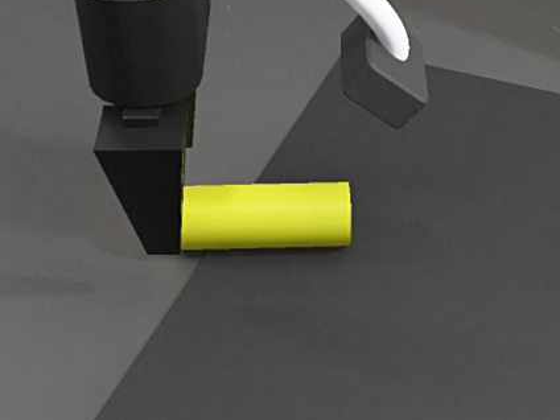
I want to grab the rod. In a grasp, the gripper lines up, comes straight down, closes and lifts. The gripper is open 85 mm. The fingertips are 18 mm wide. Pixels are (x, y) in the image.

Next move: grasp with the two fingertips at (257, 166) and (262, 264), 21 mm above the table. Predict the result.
It's held firmly, and lifts cleanly.
